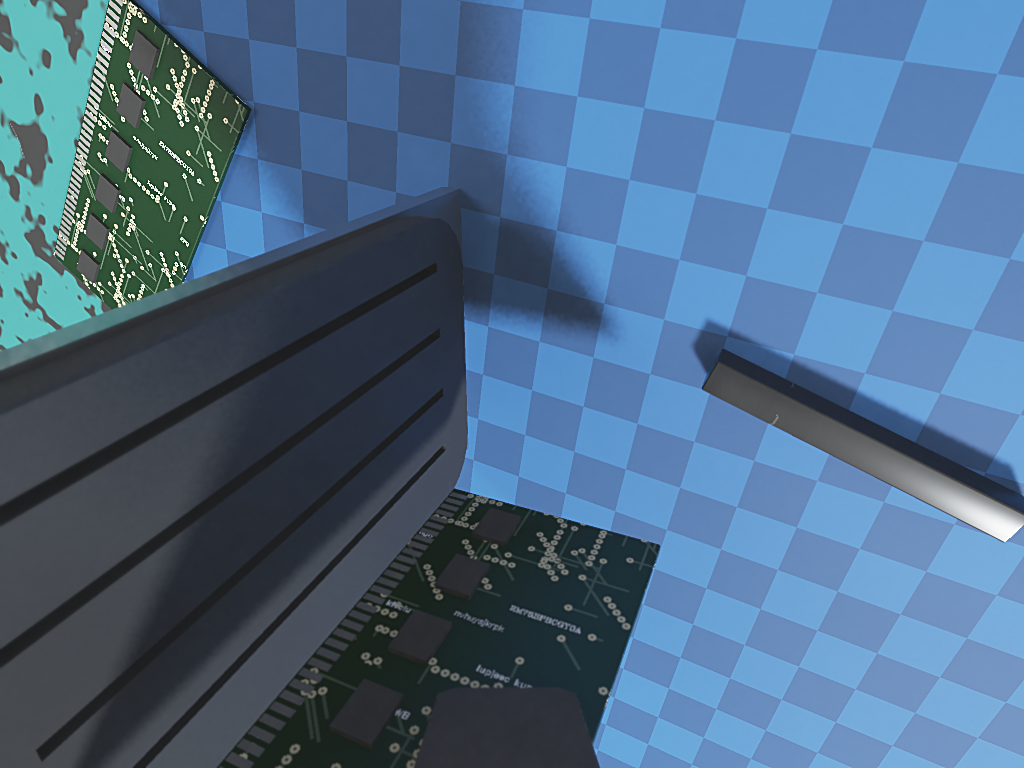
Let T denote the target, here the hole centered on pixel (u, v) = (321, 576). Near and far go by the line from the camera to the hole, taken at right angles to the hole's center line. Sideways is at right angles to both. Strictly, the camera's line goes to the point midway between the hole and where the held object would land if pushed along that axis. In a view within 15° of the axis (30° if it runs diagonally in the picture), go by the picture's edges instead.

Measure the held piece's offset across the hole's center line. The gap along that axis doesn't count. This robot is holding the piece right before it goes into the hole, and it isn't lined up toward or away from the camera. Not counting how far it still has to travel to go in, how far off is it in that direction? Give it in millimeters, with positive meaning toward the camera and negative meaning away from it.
+3.0 mm

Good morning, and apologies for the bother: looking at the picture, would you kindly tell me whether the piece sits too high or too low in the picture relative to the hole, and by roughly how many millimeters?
Too low, by 9.8 mm

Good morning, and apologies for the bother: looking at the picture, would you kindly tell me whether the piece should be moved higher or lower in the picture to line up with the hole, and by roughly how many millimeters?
Higher, by 9.8 mm

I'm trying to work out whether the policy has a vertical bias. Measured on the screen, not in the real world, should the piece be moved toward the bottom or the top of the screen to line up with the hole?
Top
